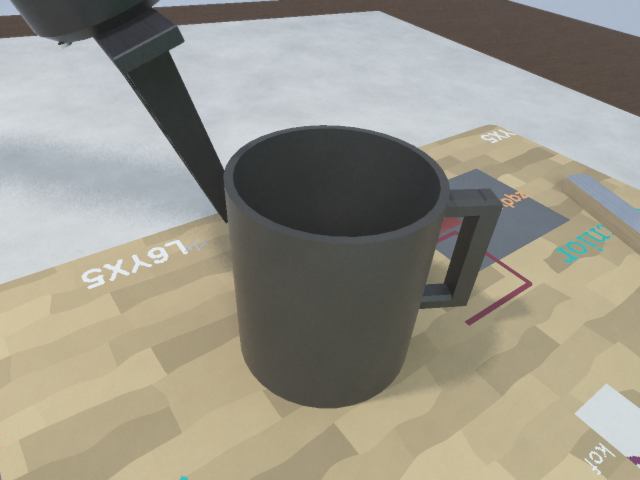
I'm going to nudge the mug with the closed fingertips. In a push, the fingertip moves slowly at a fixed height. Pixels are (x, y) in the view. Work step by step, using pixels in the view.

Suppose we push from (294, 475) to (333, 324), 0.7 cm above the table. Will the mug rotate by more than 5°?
Center of mass: (340, 275)
Looking along the push, its line passes 0.1 cm left of the center of mass.
That leaves almost no lever to turn it.
Answer: No
